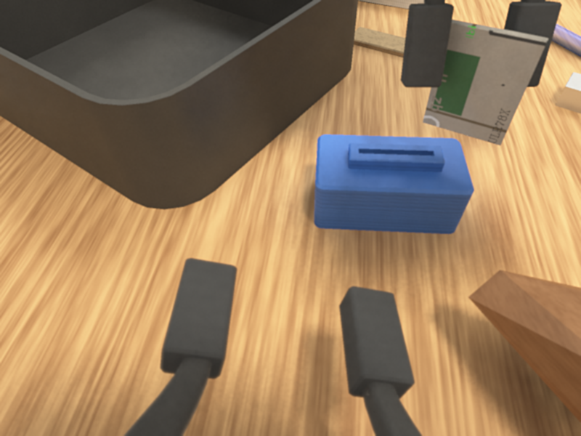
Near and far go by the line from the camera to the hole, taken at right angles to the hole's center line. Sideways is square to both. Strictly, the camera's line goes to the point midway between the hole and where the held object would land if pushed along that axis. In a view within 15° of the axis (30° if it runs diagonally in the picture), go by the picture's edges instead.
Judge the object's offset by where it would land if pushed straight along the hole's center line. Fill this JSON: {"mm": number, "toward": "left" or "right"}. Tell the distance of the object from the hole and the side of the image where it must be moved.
{"mm": 17.3, "toward": "left"}
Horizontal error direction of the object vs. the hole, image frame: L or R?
R
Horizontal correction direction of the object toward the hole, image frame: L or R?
L
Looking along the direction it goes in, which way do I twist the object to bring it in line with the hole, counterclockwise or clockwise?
Twist it 28° counterclockwise.
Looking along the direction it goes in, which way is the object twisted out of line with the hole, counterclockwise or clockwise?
It's twisted 28° clockwise out of line.
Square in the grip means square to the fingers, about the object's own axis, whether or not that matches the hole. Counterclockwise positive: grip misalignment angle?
-28°
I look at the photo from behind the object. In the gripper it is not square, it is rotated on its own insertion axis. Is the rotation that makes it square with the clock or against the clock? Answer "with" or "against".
against
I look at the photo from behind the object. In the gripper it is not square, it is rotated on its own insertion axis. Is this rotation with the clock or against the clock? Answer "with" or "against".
with
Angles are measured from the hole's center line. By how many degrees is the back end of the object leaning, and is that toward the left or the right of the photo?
2°, toward the left.
